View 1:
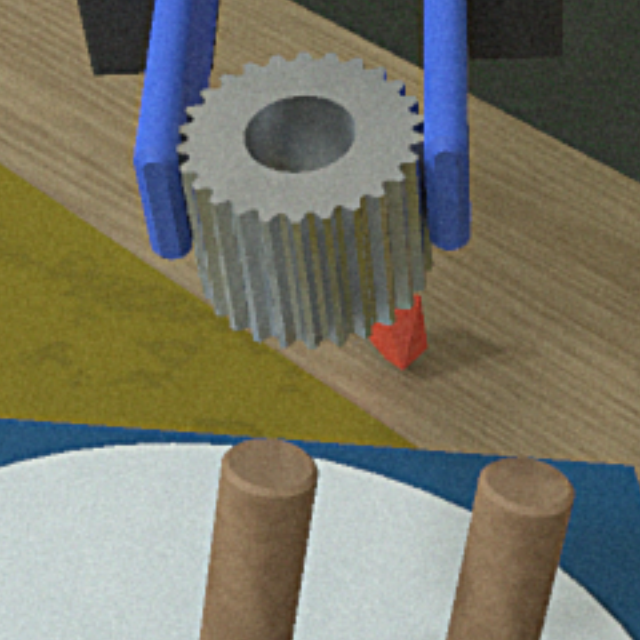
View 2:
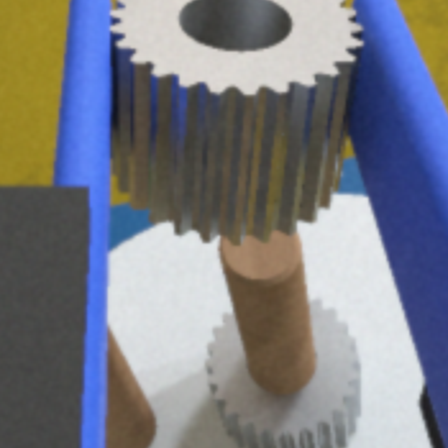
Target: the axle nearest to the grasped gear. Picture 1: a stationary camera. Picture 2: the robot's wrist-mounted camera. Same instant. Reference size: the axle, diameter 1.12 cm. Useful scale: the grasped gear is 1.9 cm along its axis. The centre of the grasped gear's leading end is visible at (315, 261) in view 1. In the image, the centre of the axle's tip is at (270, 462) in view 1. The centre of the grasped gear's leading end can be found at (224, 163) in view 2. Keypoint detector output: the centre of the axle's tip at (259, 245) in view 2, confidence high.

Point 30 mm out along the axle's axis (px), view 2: (234, 116)
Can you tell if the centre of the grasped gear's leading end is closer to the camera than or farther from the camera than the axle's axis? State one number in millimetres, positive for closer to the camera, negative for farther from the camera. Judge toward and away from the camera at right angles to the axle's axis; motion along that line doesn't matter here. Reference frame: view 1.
-2.7
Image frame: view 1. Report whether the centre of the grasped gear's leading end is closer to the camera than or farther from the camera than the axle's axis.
Farther
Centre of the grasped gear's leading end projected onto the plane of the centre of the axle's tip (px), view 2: (247, 265)
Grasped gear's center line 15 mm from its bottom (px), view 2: (232, 51)
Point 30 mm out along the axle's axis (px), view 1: (302, 232)
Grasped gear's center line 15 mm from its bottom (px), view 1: (303, 160)
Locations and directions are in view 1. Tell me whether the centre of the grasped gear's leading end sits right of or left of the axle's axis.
Right
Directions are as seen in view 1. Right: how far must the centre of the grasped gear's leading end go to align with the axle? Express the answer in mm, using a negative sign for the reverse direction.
-1.8
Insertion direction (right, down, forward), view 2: [0.20, 0.62, 0.76]
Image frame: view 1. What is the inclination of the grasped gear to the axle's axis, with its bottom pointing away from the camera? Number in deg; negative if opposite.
17.3
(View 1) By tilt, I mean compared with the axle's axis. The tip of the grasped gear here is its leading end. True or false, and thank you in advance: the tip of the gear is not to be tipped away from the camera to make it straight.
True
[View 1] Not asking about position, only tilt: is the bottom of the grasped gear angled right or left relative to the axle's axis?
Right
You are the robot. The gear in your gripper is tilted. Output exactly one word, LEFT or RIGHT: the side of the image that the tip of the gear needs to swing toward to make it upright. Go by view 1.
LEFT
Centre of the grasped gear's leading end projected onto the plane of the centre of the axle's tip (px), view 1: (288, 451)
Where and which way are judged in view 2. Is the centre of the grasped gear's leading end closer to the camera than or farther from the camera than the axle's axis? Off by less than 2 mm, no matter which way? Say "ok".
Closer
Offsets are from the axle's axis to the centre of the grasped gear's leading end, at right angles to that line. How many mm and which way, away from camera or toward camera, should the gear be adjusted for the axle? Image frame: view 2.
2.5 mm away from the camera.
